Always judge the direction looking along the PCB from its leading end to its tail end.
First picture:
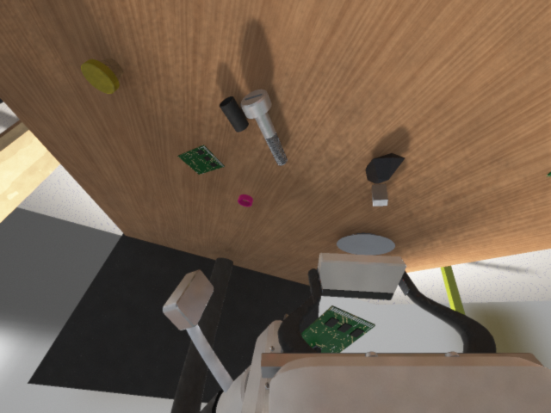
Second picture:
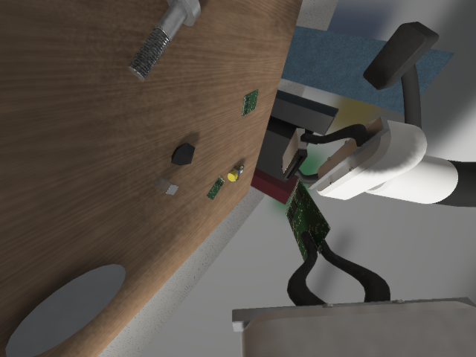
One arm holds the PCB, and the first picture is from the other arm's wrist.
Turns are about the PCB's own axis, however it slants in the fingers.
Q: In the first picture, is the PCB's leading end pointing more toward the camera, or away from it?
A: toward
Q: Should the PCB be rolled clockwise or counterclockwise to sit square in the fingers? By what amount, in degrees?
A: clockwise, 9 deg
